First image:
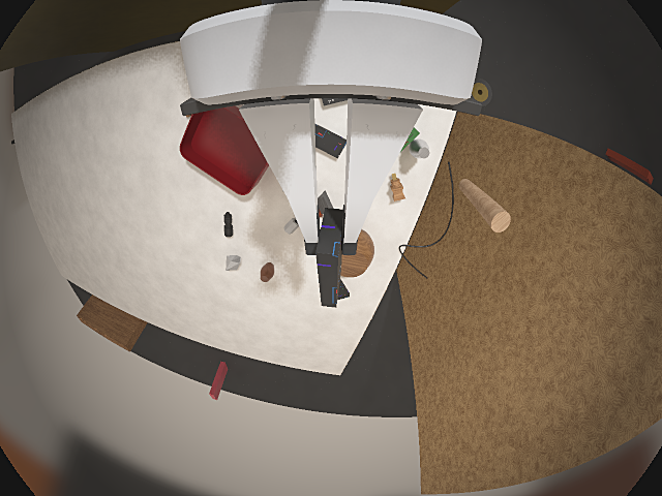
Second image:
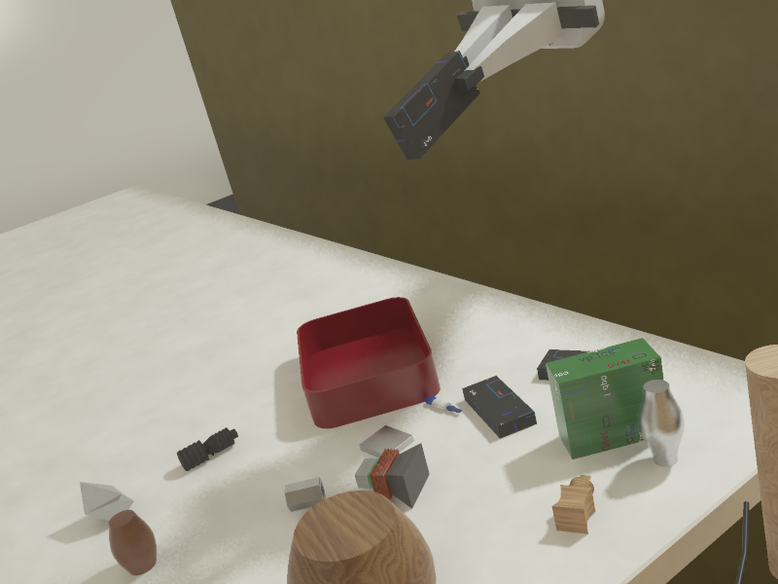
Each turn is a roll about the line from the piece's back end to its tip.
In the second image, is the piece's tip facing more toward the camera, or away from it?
toward

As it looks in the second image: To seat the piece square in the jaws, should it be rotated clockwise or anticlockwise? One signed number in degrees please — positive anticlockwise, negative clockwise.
-7.5

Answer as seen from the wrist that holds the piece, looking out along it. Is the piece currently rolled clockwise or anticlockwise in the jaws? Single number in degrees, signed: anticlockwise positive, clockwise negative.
-7.5

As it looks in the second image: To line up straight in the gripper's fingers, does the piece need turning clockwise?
yes
